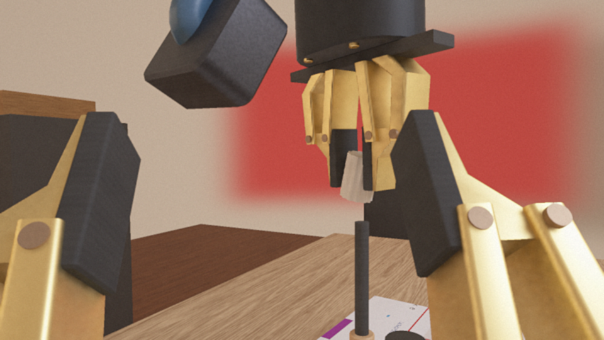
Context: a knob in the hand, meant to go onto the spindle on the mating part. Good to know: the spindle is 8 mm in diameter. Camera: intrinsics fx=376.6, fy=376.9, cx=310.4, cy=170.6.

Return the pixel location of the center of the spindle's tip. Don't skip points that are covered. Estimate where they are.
(361, 221)
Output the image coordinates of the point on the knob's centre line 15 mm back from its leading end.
(361, 170)
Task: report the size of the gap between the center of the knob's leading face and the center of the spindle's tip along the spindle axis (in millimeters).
14.1 mm
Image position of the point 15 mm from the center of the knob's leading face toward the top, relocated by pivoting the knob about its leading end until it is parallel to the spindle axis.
(355, 169)
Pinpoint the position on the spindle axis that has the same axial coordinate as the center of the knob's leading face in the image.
(361, 196)
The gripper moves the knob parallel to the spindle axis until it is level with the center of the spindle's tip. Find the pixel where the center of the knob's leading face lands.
(355, 222)
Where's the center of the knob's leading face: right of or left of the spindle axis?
Left
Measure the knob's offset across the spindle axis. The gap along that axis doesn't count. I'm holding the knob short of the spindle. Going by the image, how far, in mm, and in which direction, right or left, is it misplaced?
3.2 mm, left
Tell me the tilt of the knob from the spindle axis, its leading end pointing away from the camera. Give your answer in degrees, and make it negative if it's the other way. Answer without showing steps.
+12
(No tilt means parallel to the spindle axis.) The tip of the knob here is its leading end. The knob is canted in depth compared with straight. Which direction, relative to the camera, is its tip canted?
Away from the camera
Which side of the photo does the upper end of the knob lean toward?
The right.
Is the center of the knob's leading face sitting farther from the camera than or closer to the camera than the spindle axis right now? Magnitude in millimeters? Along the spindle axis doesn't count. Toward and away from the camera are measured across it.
Can't tell exactly from this view: somewhere between 11.0 mm closer and 3.0 mm farther. A closer look or another angle would help.
